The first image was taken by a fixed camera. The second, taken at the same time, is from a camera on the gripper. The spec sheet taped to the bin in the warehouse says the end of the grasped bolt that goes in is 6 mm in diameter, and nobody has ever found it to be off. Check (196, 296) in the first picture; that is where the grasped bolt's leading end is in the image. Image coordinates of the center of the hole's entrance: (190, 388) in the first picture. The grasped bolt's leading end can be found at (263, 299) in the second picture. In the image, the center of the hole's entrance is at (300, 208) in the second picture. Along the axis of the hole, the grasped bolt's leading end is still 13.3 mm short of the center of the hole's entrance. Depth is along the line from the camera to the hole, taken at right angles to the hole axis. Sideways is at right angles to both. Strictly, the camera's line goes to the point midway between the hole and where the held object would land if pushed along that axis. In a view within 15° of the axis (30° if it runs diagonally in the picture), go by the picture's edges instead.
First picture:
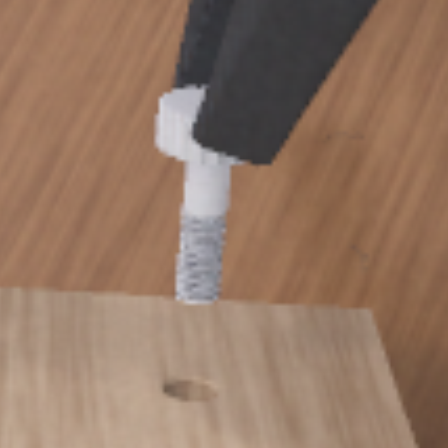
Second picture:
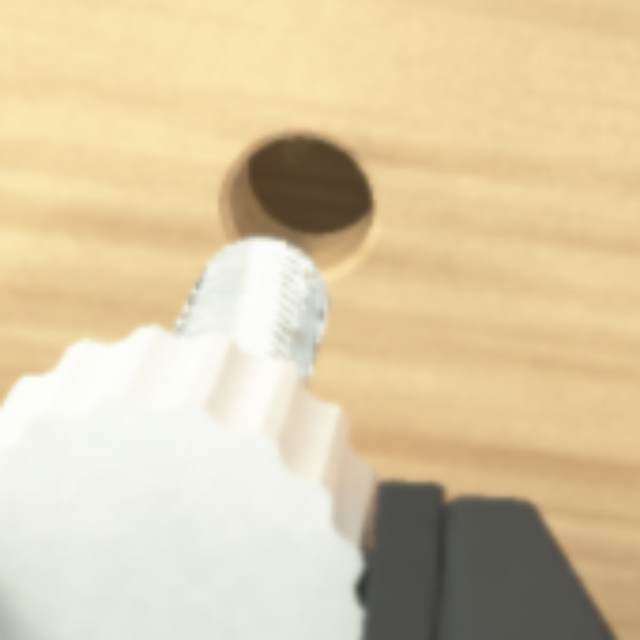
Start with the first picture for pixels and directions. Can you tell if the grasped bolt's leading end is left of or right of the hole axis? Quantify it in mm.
left, 0.3 mm

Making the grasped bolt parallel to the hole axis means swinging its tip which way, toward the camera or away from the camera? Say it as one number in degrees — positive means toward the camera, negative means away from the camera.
0

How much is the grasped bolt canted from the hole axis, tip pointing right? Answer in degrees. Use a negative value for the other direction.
0
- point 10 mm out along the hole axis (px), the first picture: (197, 319)
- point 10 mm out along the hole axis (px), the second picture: (273, 280)
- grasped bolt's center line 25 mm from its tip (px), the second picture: (153, 579)
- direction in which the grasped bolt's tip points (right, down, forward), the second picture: [0.03, -0.26, 0.96]
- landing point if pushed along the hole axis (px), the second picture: (301, 202)
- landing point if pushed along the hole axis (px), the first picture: (188, 388)

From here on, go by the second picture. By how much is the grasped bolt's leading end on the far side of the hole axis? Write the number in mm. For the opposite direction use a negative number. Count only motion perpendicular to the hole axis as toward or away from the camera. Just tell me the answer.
-0.3
